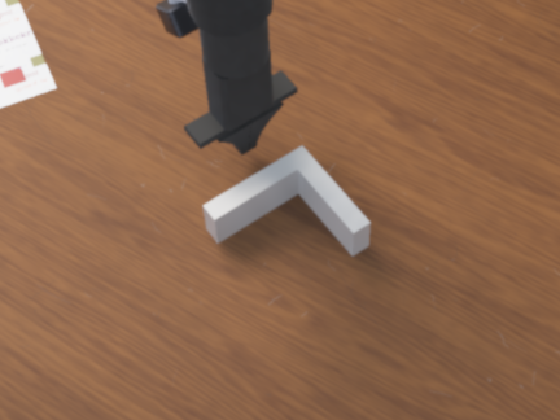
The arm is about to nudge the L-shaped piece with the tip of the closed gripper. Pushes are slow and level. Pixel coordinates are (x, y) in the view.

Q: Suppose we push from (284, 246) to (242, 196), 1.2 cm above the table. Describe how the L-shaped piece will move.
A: It slides, and turns clockwise by about 15° (seen from above).
